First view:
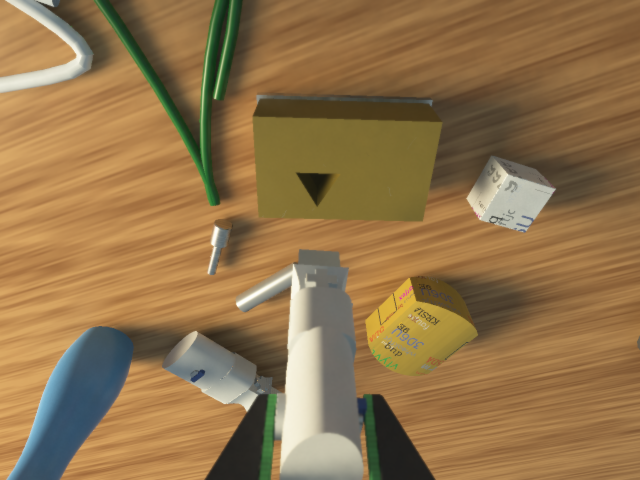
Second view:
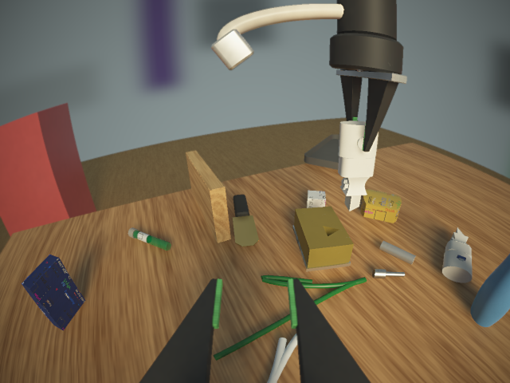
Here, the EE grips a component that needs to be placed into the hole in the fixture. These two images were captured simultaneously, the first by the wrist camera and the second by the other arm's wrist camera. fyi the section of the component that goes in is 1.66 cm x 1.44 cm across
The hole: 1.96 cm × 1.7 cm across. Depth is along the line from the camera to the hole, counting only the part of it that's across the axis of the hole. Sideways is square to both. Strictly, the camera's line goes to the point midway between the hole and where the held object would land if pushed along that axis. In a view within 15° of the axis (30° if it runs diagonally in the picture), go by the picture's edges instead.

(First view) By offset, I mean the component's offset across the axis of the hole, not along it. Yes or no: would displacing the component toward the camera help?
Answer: Yes

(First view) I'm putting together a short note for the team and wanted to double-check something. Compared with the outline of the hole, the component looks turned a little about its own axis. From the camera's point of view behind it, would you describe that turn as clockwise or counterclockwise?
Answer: Clockwise

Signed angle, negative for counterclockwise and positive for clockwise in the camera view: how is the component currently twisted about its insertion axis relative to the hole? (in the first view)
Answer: 3°

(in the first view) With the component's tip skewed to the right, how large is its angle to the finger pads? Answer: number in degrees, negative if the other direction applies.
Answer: -1
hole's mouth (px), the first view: [317, 184]
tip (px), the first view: [318, 259]
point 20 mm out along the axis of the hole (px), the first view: [317, 207]
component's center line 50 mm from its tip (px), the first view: [319, 352]
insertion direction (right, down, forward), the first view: [0.00, -0.56, 0.83]
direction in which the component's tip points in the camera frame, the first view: [-0.01, -0.56, 0.83]
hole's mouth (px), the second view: [330, 230]
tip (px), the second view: [350, 207]
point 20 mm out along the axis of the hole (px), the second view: [332, 215]
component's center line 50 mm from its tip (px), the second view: [356, 162]
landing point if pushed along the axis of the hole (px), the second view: [347, 228]
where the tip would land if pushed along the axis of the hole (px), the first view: [318, 224]

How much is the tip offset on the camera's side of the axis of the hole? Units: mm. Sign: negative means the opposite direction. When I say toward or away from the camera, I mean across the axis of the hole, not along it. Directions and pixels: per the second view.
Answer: -10

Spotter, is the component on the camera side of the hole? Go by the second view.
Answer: No
